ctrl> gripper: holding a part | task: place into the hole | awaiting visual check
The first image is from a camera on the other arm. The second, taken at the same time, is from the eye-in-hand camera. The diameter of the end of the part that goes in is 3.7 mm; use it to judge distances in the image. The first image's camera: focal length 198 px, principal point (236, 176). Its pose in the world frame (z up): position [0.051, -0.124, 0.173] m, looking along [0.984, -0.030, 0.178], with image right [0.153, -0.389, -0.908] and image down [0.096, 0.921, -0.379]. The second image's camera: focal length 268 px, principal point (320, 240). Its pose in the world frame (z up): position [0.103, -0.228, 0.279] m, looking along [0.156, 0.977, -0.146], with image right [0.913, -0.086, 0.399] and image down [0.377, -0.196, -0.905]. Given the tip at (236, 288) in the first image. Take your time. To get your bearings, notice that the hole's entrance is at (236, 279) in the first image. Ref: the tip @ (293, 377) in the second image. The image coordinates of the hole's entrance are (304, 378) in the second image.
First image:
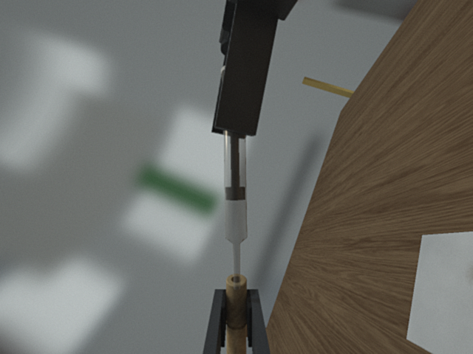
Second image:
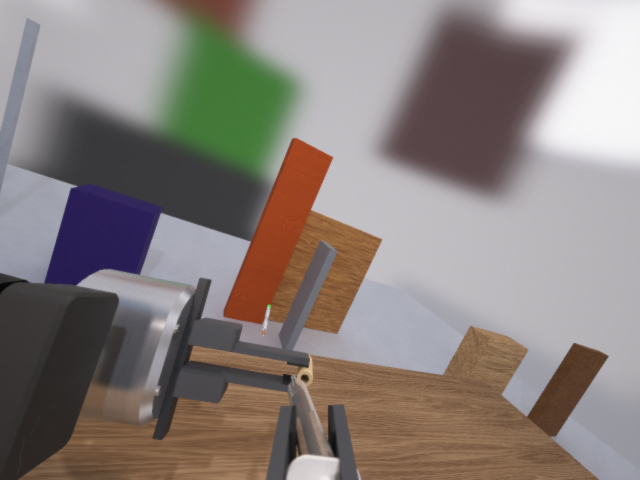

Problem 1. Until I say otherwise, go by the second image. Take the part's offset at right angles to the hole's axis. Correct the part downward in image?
Yes

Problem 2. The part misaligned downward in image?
No

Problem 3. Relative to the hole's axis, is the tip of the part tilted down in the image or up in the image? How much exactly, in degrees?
Up, 0.7 deg

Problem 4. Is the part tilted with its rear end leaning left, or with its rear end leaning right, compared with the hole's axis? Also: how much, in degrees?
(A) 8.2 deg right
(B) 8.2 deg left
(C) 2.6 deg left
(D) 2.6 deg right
A

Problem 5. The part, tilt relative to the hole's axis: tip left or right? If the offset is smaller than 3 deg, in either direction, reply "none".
Left

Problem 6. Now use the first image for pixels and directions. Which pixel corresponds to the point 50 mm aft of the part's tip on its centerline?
(235, 181)

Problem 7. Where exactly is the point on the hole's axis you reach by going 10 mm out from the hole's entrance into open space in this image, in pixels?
(236, 260)

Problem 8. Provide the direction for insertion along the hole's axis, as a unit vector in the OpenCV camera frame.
[0.00, 0.99, 0.11]

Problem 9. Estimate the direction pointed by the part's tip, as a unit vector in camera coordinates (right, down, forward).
[0.01, 1.00, -0.03]

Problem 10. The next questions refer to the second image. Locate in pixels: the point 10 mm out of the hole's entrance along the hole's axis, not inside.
(304, 383)

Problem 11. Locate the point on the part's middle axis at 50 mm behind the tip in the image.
(302, 409)

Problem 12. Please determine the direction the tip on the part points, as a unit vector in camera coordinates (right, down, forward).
[-0.18, 0.21, 0.96]

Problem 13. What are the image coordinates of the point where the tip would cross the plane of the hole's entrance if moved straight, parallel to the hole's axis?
(293, 377)

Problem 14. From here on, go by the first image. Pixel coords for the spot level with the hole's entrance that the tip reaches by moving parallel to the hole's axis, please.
(236, 289)
